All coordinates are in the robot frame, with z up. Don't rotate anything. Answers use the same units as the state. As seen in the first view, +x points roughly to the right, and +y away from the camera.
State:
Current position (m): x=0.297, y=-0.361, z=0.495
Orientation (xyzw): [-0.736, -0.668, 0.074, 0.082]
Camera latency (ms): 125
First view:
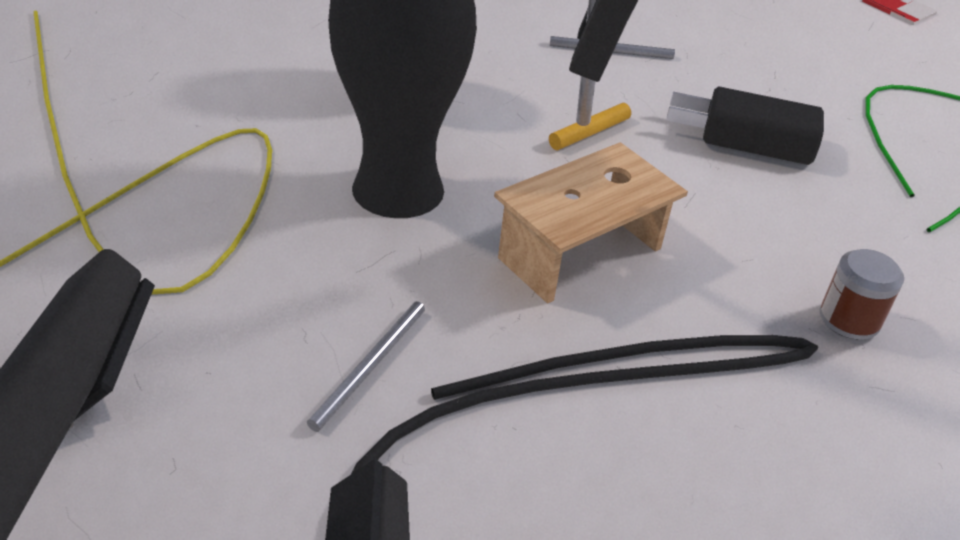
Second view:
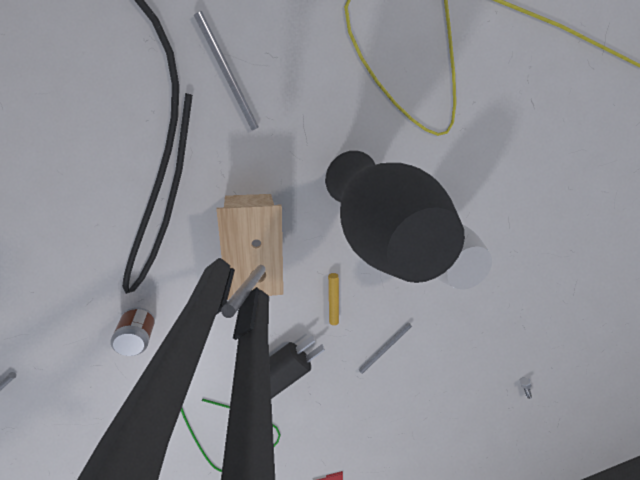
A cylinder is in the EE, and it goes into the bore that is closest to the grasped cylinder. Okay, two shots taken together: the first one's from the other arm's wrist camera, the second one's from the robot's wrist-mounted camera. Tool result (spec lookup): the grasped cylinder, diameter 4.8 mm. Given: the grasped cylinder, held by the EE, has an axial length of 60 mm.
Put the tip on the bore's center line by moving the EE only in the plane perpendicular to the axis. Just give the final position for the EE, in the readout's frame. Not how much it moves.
x=0.298, y=-0.361, z=0.495
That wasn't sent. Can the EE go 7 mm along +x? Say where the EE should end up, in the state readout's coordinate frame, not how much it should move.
x=0.304, y=-0.361, z=0.495
